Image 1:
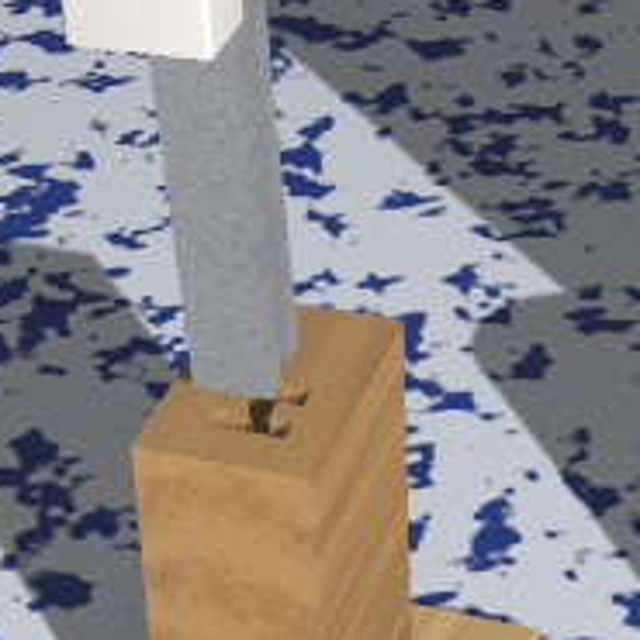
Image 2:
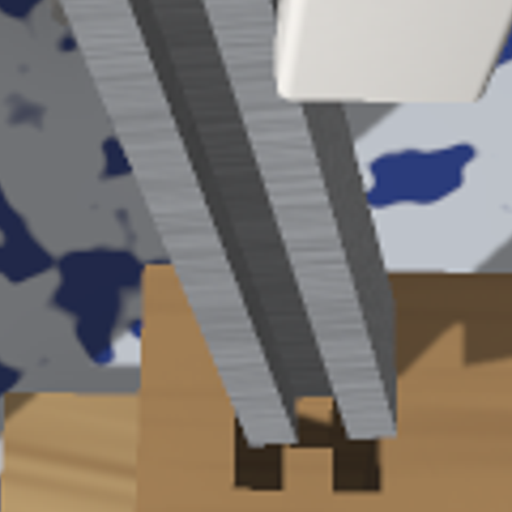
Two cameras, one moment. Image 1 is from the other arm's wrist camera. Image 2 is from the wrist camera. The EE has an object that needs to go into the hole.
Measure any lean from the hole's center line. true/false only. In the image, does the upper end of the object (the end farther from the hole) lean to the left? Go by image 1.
true
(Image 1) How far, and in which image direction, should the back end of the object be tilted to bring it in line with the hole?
2° to the right
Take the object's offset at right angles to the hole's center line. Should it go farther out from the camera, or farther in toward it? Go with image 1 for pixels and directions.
Farther in toward the camera, 1.3 mm.
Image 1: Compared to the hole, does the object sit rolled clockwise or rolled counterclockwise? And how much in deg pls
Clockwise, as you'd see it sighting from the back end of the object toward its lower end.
2° counterclockwise
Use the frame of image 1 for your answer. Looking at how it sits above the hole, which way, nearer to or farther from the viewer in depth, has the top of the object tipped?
Toward the viewer
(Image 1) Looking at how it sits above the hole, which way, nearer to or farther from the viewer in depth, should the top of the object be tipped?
Away from the viewer
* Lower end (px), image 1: (246,368)
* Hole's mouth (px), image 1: (258,406)
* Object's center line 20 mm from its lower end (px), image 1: (231,240)
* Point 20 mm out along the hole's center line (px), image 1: (249,262)
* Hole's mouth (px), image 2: (308,422)
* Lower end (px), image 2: (323,375)
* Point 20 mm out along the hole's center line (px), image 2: (320,300)
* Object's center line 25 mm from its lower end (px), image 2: (270,220)
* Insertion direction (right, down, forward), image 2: [0.02, 0.35, 0.94]
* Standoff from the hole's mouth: 4.6 mm
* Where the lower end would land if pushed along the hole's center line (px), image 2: (320,402)
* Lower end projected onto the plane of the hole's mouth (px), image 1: (249,400)
